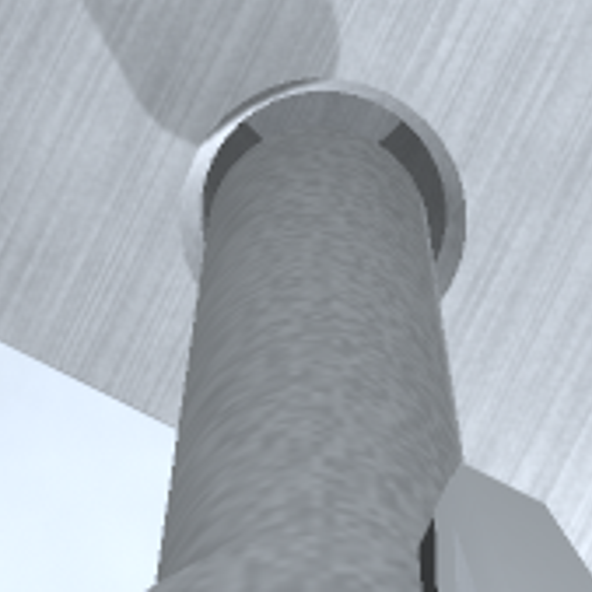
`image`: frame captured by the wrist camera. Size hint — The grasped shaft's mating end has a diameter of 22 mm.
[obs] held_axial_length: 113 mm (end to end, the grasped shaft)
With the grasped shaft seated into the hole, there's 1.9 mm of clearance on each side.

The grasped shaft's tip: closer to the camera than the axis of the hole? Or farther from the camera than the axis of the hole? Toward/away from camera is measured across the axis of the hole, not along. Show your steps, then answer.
Tip at (318, 235), hole at (323, 220)
Gap along the axis ≈ 7.6 mm
Pushed straight in, it lands at (318, 206)
Its miss has a component of 13.6 px closer to the camera
Scale that way ≈ 9.57 px/mm
Offset = 13.6 / 9.57 = 1.4 mm
Answer: closer
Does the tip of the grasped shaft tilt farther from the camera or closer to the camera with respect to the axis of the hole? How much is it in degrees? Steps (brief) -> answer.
If it were straight, the grasped shaft would be seen about 22° from end-on
It's seen about 22° from end-on
Its tail end leans 22 - 22 = 0°
Answer: 0°
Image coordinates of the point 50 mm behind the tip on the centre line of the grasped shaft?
(319, 509)
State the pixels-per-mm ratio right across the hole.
9.7
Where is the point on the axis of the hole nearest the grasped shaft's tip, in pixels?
(323, 249)
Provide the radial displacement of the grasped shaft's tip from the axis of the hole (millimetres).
1.5 mm
